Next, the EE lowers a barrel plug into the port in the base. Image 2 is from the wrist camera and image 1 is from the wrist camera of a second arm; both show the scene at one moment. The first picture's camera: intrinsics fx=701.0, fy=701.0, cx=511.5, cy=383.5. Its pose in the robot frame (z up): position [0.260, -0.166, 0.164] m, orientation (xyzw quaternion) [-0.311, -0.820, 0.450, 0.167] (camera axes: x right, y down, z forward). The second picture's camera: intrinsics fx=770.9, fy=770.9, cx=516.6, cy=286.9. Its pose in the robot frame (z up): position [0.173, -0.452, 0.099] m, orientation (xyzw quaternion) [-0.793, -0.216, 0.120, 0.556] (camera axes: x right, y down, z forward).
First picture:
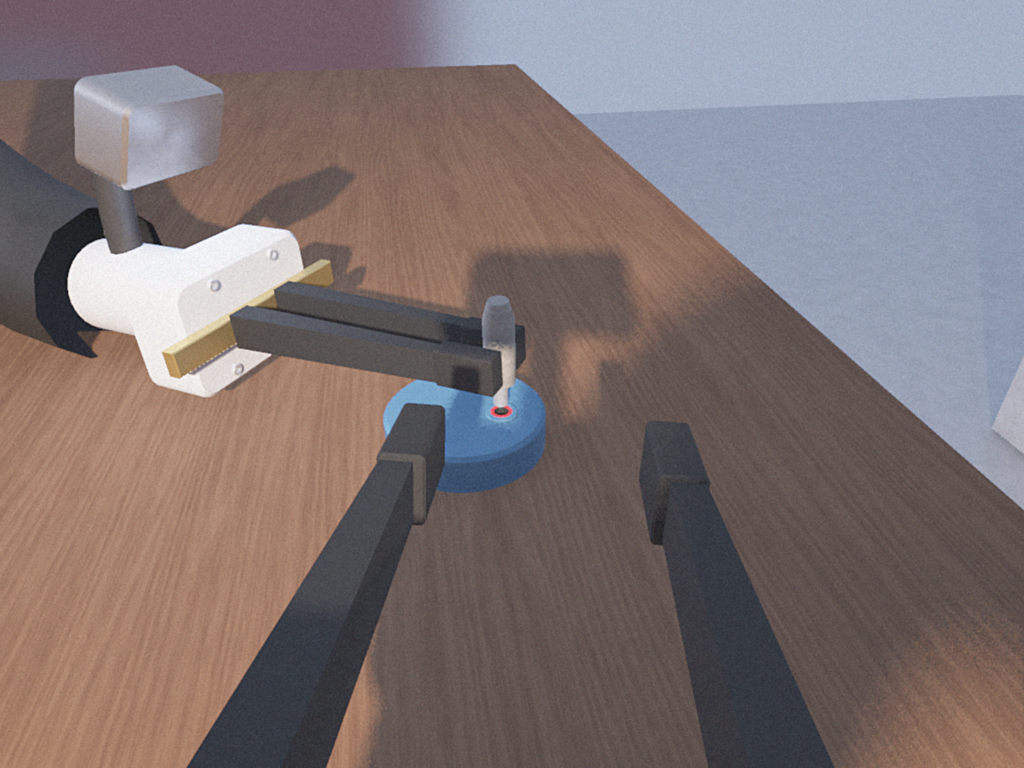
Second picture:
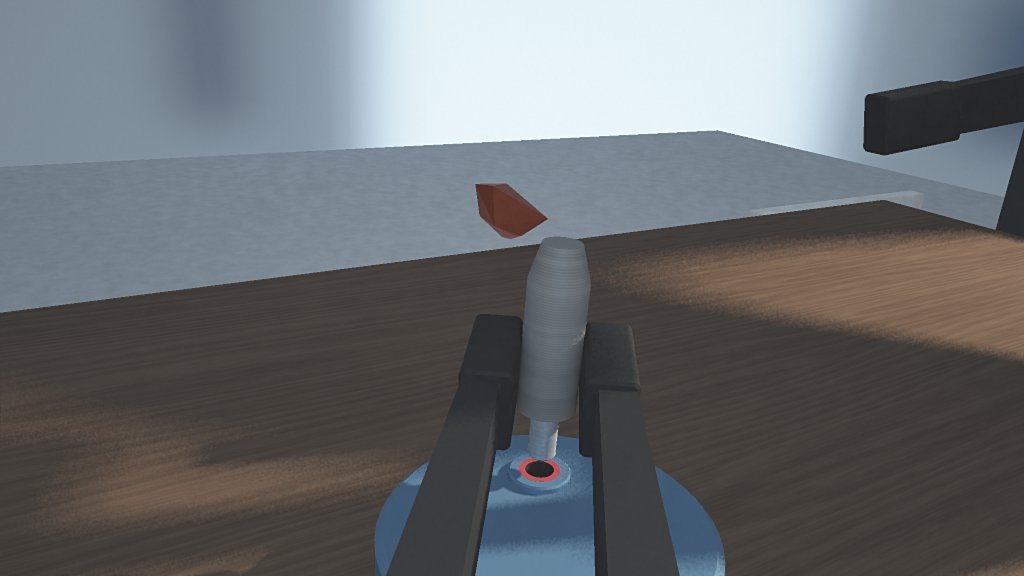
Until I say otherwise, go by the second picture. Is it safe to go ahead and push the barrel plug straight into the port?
Yes. It's lined up and straight, so push it straight in.
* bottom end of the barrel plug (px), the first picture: (500, 404)
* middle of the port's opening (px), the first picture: (501, 411)
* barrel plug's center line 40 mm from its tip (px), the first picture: (498, 310)
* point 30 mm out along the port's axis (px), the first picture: (500, 342)
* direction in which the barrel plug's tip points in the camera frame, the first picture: [0.02, 0.83, 0.56]
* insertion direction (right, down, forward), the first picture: [0.01, 0.84, 0.54]
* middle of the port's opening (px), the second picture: (539, 469)
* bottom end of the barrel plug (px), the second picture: (540, 456)
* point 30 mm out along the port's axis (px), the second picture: (549, 331)
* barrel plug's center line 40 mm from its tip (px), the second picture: (560, 264)
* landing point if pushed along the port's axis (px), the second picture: (540, 469)
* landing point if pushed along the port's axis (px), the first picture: (501, 411)
